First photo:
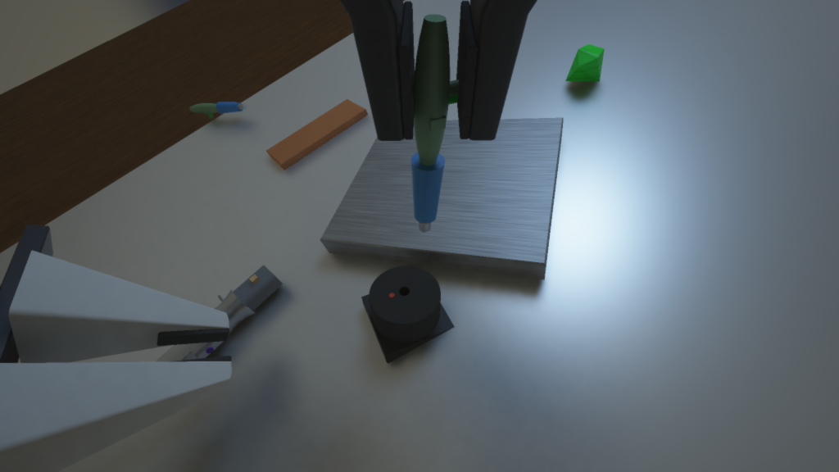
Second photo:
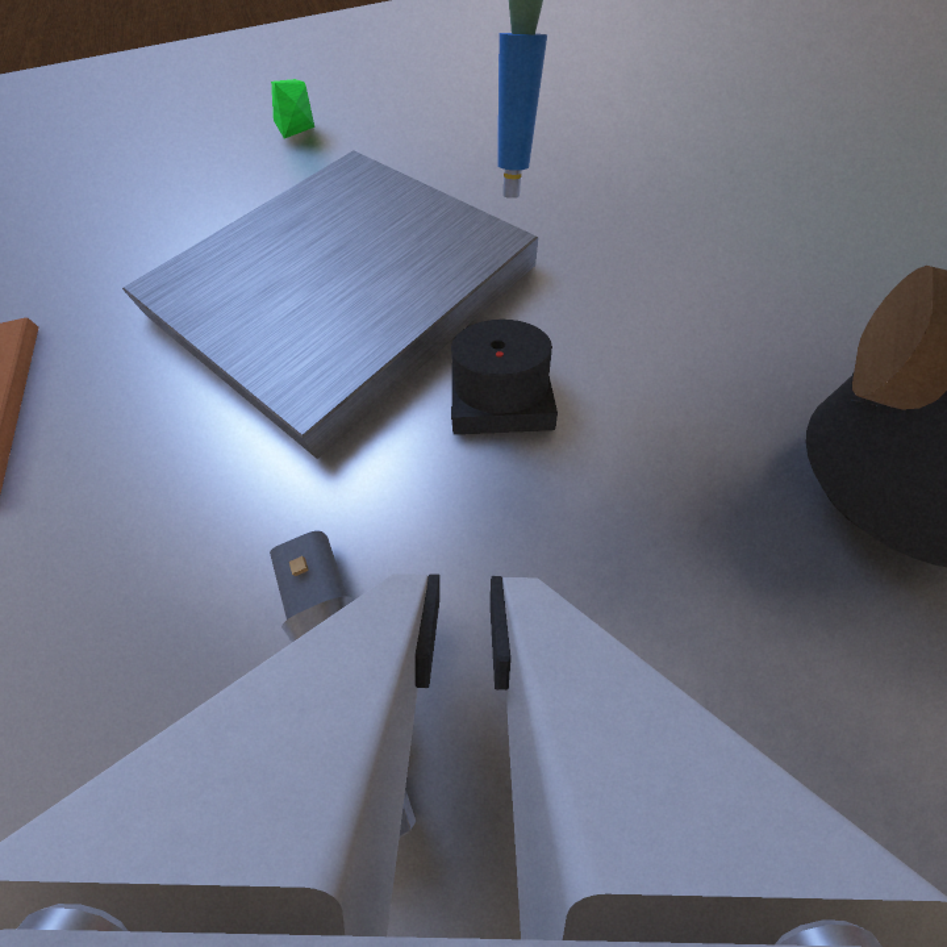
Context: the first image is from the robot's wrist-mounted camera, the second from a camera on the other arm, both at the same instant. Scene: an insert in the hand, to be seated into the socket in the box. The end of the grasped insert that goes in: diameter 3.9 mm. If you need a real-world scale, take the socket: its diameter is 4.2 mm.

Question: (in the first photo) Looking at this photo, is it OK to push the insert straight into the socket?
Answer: No. Swing the insert's tail end 2° left and 3° farther from the camera, pivoting on its tip. Move the insert 8.2 mm left. Then push it straight in.
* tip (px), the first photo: (424, 228)
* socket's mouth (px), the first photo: (404, 291)
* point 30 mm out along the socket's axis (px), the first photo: (399, 236)
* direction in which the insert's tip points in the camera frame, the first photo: [-0.03, 0.66, 0.75]
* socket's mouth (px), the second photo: (498, 344)
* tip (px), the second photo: (511, 195)
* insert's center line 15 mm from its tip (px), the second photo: (517, 111)
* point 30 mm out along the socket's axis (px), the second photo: (498, 225)
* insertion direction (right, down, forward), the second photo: [0.04, 0.66, 0.75]
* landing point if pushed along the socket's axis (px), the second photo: (508, 329)
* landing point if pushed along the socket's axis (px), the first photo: (425, 290)

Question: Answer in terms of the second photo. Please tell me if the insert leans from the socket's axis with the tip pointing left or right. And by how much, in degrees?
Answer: 3° left

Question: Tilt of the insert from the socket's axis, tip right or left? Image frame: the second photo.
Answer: left
